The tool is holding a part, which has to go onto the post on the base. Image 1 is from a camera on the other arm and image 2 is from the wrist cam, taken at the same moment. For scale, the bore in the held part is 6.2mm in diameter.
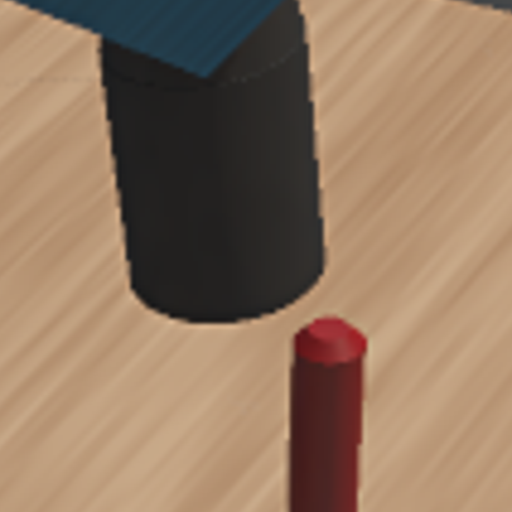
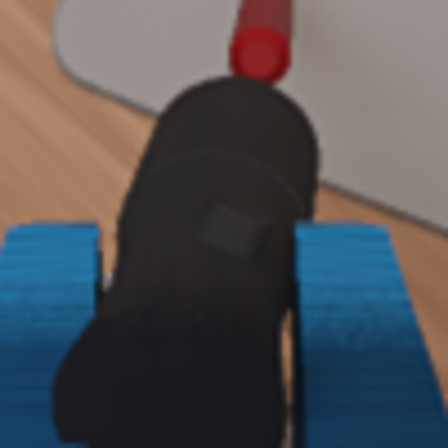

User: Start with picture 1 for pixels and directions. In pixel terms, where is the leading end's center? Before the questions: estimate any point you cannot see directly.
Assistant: [227, 271]

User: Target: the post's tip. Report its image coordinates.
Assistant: [329, 328]

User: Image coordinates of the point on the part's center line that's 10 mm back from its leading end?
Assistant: [215, 157]

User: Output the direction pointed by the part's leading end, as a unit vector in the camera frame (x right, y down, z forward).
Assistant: [0.14, 0.74, 0.66]

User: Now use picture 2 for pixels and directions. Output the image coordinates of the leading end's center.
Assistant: [234, 156]

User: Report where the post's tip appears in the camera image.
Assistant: [259, 59]

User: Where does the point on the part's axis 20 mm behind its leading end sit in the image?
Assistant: [212, 242]

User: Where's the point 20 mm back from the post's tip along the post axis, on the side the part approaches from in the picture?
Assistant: [252, 105]

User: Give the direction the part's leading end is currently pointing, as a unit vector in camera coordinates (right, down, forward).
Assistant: [0.10, -0.14, 0.98]

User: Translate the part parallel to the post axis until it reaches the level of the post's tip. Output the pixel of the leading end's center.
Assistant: [236, 142]

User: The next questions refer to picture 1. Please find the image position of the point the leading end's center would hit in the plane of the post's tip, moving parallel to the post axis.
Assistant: [226, 329]

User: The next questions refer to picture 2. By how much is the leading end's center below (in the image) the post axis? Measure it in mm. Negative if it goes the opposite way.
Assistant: 7.8

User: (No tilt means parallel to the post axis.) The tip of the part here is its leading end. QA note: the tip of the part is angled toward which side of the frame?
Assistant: Right

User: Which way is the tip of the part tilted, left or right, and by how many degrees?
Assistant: Right, 2 degrees

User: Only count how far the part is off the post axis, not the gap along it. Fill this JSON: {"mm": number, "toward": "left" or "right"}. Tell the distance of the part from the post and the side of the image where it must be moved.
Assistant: {"mm": 2.0, "toward": "right"}

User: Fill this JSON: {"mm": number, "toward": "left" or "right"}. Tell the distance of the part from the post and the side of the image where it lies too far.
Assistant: {"mm": 2.0, "toward": "left"}

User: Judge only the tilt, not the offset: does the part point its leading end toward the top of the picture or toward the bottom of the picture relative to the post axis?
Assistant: Up
